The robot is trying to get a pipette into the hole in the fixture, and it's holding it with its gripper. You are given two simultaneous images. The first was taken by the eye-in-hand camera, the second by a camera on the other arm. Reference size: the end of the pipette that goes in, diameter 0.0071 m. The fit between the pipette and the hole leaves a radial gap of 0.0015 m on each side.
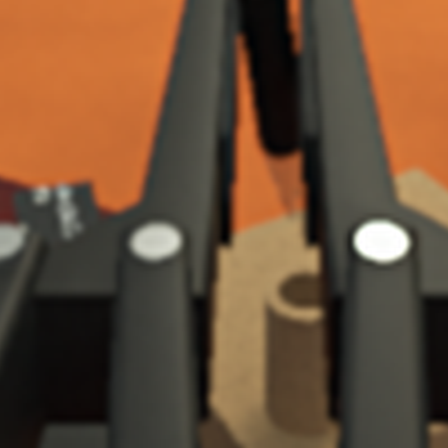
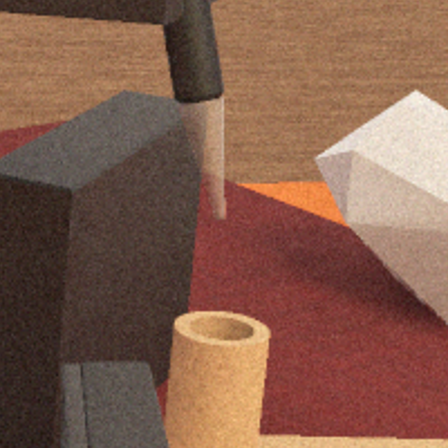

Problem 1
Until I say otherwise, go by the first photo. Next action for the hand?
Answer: Tilt the pipette's rear end 5° right and 18° away from the camera, pivoting on its tip. Shift the pipette 2.5 mm right and 3.0 mm away from the camera. Then push it straight in.
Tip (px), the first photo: (292, 217)
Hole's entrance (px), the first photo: (307, 290)
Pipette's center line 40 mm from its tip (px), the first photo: (268, 42)
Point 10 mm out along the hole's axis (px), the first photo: (307, 240)
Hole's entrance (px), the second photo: (221, 328)
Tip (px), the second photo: (220, 218)
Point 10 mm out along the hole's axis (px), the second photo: (228, 267)
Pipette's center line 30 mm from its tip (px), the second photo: (188, 26)
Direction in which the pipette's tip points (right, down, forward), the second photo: [0.17, 0.98, 0.07]
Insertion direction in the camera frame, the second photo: [-0.06, 0.95, 0.29]
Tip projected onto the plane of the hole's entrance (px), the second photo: (209, 319)
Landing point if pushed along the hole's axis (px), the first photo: (292, 301)
